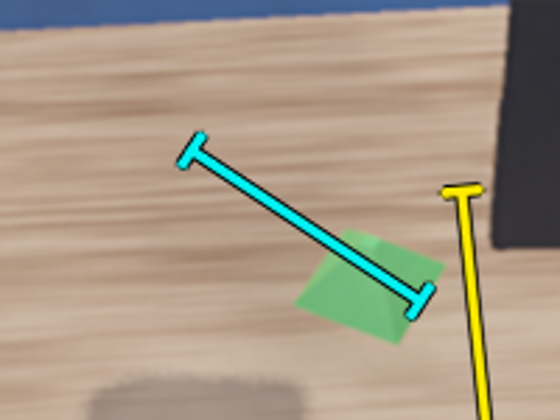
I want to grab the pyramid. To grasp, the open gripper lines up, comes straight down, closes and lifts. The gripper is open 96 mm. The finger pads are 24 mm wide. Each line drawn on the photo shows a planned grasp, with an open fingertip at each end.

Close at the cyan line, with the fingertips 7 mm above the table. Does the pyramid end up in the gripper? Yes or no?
No
